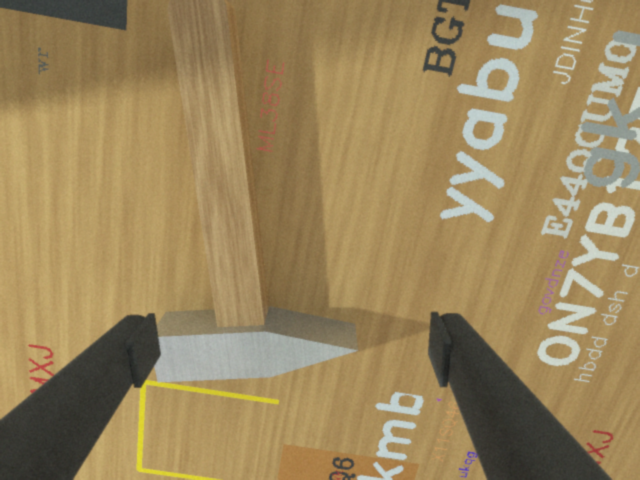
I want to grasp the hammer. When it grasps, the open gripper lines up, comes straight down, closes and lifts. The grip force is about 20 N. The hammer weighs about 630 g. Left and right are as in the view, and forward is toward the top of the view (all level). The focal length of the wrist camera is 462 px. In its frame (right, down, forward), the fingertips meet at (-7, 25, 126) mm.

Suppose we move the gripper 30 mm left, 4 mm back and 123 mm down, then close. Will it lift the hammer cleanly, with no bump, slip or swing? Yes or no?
No
